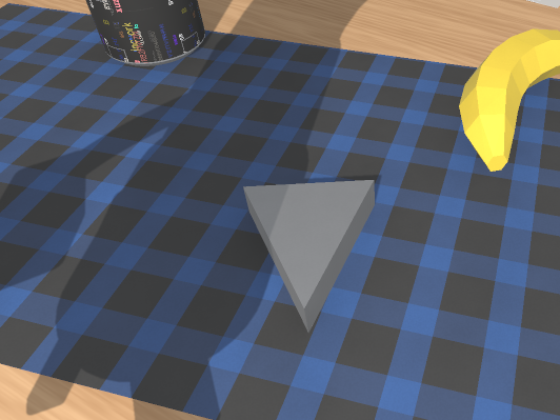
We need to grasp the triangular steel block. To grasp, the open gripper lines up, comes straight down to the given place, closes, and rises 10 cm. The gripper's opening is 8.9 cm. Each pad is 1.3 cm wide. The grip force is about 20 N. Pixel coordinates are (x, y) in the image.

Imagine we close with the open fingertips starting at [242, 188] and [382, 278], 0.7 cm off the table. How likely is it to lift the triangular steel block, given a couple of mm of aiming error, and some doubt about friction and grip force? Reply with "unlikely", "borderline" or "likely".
borderline
